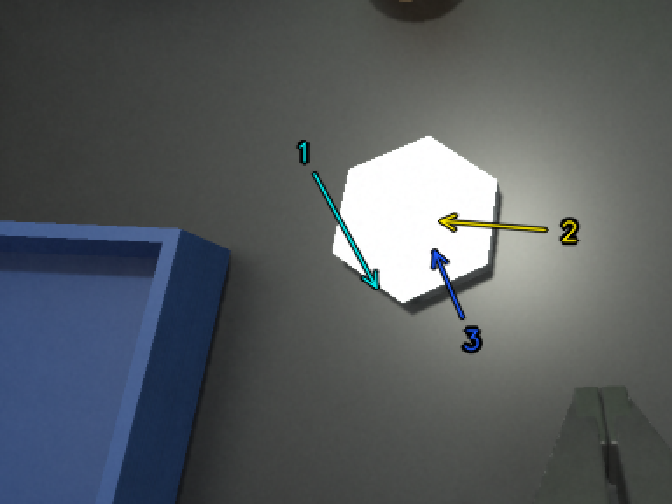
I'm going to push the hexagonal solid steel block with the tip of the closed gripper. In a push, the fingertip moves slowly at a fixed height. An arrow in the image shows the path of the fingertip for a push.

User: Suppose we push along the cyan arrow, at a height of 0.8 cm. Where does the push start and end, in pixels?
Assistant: From (314, 173) to (375, 287)

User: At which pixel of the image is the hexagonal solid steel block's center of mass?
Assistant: (419, 220)

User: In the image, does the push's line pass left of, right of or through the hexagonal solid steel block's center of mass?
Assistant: Left of it

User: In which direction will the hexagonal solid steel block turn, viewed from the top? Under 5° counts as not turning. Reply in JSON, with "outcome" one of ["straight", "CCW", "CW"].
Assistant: {"outcome": "CCW"}
